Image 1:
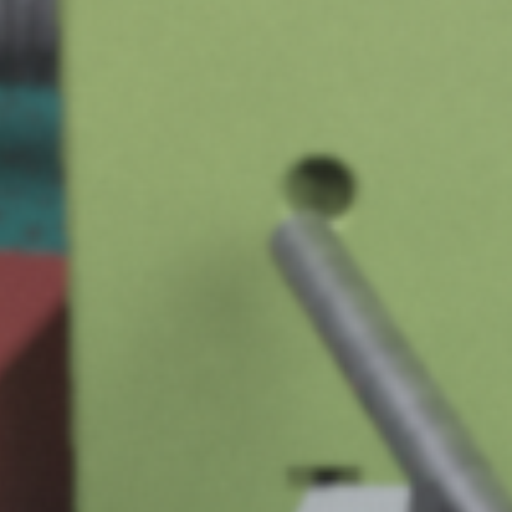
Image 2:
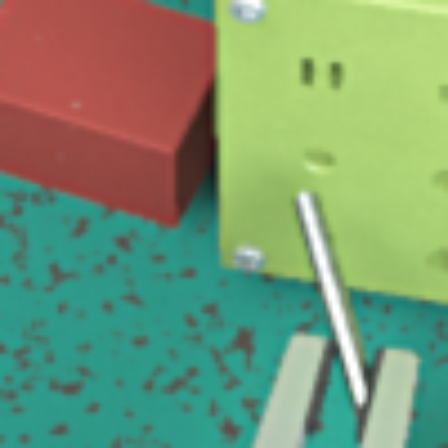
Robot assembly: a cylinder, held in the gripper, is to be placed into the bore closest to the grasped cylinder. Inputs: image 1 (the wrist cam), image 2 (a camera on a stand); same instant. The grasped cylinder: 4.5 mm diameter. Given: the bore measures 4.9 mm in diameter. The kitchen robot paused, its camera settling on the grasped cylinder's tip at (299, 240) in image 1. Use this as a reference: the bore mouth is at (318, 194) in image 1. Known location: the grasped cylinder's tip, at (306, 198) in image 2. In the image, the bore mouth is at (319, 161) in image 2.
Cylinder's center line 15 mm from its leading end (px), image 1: (392, 385)
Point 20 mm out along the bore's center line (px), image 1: (294, 311)
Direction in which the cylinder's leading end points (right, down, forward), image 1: [-0.44, -0.41, 0.80]
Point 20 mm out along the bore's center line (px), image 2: (296, 255)
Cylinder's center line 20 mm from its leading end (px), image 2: (338, 308)
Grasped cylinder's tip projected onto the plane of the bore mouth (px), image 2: (315, 161)
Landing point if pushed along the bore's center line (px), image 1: (309, 196)

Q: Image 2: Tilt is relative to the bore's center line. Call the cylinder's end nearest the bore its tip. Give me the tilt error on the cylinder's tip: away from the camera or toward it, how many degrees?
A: Toward the camera, 14°

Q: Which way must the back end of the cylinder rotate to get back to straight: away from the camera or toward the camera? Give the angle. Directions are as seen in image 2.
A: Toward the camera, 14°

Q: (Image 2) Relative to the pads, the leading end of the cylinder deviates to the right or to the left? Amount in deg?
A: 26° left

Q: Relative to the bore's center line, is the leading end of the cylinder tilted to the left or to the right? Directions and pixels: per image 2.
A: Left

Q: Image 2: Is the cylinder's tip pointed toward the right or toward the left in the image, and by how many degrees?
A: Toward the left, 28°

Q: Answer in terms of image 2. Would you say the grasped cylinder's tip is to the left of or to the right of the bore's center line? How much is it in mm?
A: 1 mm left

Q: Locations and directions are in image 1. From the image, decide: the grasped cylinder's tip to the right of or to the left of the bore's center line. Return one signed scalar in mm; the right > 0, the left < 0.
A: -1
